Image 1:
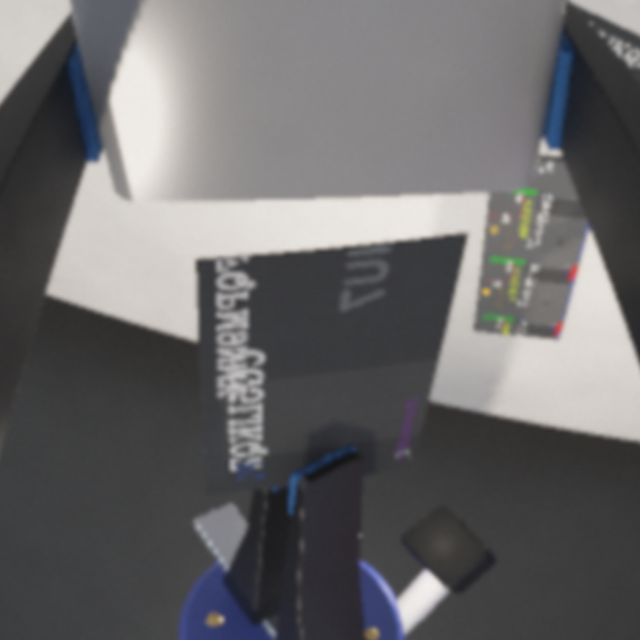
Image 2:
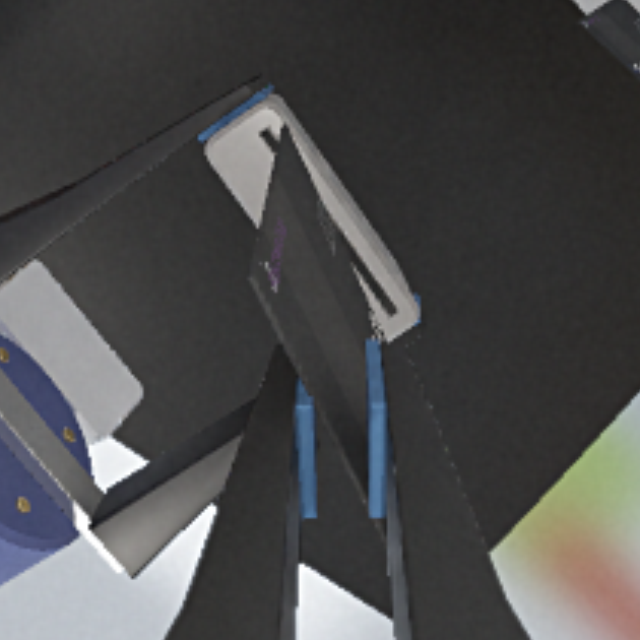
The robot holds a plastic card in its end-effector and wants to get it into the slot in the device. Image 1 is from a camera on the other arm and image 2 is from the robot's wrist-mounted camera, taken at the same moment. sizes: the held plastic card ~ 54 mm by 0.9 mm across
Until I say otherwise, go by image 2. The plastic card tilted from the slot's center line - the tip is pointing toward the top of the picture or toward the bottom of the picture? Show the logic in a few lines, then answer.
Tip at (337, 237)
50 mm back along its center line: (339, 337)
If it were straight, that would be at (352, 297)
The difference has a component of 40.0 px toward the bottom of the picture
At about 5.89 px/mm, that's 40.0 / 5.89 = 6.8 mm
Its rear end leans asin(6.8 / 50) = 8° that way, so its tip points toward the top of the picture
Answer: Up

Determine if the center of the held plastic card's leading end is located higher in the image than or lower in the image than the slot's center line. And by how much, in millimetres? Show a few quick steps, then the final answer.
Tip at (337, 237), slot at (331, 224)
Gap along the axis ≈ 29.7 mm
Pushed straight in, it lands at (331, 213)
Its miss has a component of 10.8 px toward the top of the picture
Scale that way ≈ 4.06 px/mm
Offset = 10.8 / 4.06 = 2.7 mm
Answer: Higher, 2.7 mm

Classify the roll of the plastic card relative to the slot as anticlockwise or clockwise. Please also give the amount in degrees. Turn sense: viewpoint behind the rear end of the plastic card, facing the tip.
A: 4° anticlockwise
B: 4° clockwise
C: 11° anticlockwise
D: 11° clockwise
D

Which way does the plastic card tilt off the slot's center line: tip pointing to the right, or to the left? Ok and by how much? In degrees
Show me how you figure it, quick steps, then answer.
Tip at (337, 237)
50 mm back along its center line: (339, 337)
If it were straight, that would be at (352, 297)
The difference has a component of 13.5 px to the left
At about 6.13 px/mm, that's 13.5 / 6.13 = 2.2 mm
Its rear end leans asin(2.2 / 50) = 3° that way, so its tip points to the right
Answer: Right, 3°

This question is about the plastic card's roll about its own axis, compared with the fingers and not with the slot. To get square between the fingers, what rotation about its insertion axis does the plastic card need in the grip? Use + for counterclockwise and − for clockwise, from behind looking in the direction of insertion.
-22°

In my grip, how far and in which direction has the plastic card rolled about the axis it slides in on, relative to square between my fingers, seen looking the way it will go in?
22° counterclockwise
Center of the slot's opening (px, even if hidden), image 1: (321, 139)
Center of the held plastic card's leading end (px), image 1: (336, 247)
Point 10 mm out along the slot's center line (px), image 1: (323, 181)
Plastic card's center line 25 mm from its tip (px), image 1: (327, 332)
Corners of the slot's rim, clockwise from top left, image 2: (259, 133), (268, 127), (398, 311), (390, 317)
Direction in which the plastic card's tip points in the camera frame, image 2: [-0.01, -0.48, 0.88]
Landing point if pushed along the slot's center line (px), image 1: (334, 133)

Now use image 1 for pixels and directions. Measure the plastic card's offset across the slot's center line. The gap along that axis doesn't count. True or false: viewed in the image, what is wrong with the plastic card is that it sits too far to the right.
True

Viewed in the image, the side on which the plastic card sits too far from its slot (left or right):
Right
